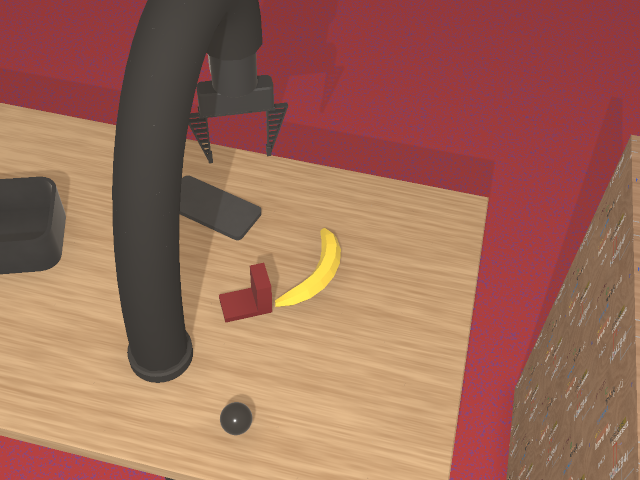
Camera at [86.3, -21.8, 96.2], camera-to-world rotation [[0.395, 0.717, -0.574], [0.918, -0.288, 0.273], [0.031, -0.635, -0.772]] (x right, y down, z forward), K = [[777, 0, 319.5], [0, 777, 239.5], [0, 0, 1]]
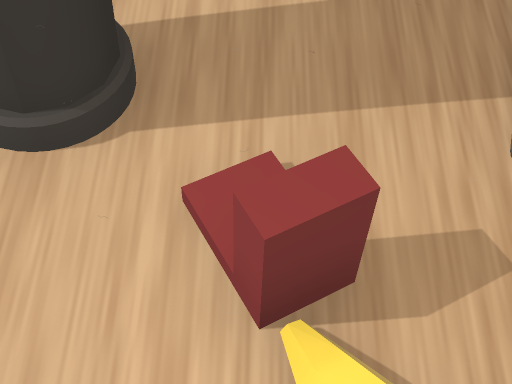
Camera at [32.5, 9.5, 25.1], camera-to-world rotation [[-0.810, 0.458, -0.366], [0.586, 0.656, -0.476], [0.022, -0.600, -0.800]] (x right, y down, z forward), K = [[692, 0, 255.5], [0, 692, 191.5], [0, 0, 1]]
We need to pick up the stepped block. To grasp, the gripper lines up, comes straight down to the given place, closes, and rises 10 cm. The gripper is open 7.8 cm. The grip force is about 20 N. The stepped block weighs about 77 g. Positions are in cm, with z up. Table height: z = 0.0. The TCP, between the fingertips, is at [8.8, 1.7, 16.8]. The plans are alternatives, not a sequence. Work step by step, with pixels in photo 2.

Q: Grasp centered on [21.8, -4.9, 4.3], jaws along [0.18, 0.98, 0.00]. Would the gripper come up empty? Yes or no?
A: Open fingertips: [211, 81] and [295, 218]
Their height above the table: 4.3 cm
Way in: a finger hits the stepped block at [315, 192].
Answer: Yes

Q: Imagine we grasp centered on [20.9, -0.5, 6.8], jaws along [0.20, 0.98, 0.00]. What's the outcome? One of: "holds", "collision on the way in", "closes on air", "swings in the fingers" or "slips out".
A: Open fingertips: [297, 90] and [407, 255]
Their height above the table: 6.8 cm
Way in: clear.
Between the pads: nothing. They close 0.3 cm short of it.
Answer: closes on air
